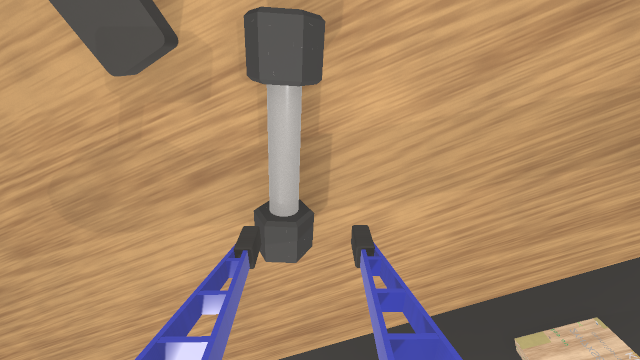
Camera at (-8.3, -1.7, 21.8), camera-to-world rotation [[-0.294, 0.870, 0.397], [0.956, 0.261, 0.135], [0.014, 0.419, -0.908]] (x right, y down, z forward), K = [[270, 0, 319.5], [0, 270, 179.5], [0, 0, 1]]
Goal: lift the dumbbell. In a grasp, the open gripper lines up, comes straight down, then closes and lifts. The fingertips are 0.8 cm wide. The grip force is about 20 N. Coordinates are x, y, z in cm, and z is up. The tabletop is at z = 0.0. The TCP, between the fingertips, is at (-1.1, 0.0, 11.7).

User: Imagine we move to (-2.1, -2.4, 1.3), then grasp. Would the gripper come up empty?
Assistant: No

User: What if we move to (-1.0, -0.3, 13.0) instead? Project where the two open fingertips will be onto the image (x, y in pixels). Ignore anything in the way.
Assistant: (247, 254) and (348, 253)

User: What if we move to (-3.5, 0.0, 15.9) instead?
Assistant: (250, 259) and (399, 258)
